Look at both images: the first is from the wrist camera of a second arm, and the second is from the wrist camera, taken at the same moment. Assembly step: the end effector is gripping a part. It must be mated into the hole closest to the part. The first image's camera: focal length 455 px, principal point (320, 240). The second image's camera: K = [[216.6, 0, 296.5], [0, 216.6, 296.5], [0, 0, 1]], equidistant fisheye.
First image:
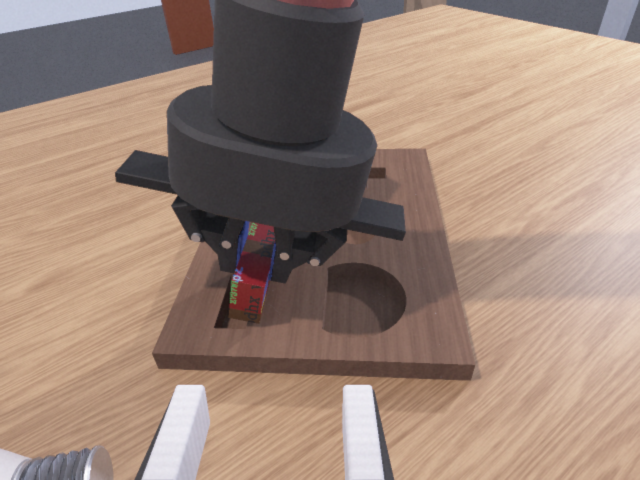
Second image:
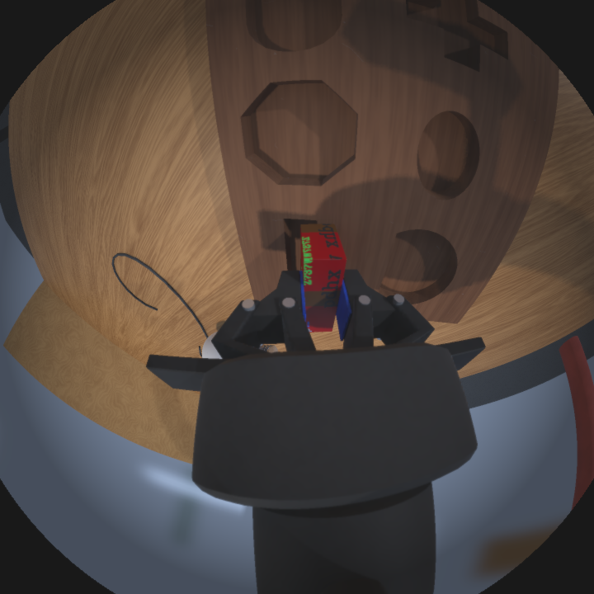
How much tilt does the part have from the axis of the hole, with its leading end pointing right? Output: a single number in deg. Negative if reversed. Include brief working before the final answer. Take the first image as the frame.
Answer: Leading end at (253, 287)
20 mm back along its center line: (257, 261)
If it were straight, that would be at (248, 261)
The difference has a component of 8.0 px right
At about 1.9 px/mm, that's 8.0 / 1.9 = 4.2 mm
Its back end leans asin(4.2 / 20) = 12° that way, so its leading end points left
So: -12
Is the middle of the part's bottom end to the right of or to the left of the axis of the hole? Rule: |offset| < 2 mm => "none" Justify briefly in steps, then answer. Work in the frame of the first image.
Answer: Leading end at (253, 287), hole at (239, 294)
Gap along the axis ≈ 4.5 mm
Pushed straight in, it lands at (254, 293)
Its miss has a component of 15.1 px right
Scale that way ≈ 1.79 px/mm
Offset = 15.1 / 1.79 = 8.4 mm
So: right
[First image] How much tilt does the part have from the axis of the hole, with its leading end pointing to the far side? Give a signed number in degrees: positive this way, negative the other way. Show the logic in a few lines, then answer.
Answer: Leading end at (253, 287)
20 mm back along its center line: (257, 261)
If it were straight, that would be at (248, 261)
The difference has a component of 1.6 px to the near side
At about 1.22 px/mm, that's 1.6 / 1.22 = 1.3 mm
Its back end leans asin(1.3 / 20) = 4° that way, so its leading end points to the far side
So: 4
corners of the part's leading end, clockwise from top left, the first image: (249, 256), (275, 261), (259, 324), (228, 318)
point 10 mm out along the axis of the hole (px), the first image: (236, 281)
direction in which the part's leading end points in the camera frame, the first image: [-0.18, 0.76, 0.62]
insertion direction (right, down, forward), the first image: [0.04, 0.78, 0.63]
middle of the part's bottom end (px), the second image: (315, 264)
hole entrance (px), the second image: (301, 258)
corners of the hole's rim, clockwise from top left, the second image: (283, 218), (317, 220), (314, 290), (288, 287)
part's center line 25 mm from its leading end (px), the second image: (320, 298)
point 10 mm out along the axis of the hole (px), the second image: (297, 270)
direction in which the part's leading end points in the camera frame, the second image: [-0.04, -0.74, 0.67]
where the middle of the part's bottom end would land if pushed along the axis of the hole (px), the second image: (316, 259)
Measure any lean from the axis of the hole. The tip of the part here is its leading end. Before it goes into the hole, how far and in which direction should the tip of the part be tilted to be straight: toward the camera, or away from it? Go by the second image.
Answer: 3° toward the camera
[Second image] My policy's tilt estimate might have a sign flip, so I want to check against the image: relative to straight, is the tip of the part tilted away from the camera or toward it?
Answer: The tip is tilted away from the camera.
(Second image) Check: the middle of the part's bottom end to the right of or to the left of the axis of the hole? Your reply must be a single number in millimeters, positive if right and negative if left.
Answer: 8.4
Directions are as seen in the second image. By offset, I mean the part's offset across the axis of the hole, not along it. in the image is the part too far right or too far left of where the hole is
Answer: too far right
